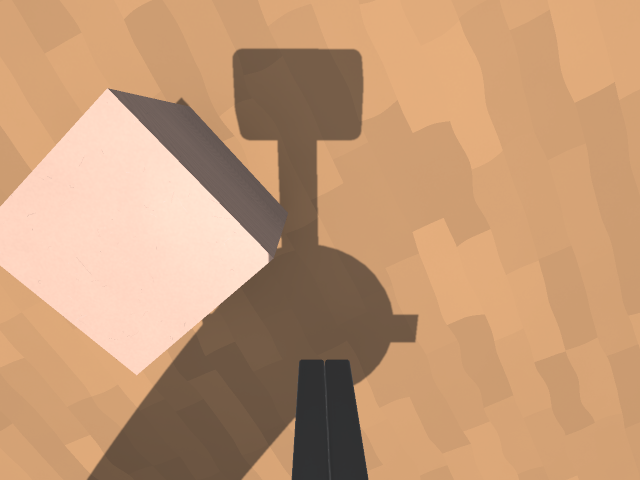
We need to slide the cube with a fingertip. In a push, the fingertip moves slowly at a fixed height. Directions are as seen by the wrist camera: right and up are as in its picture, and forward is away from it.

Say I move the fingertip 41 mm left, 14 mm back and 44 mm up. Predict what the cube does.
It slides along with almost no turn.
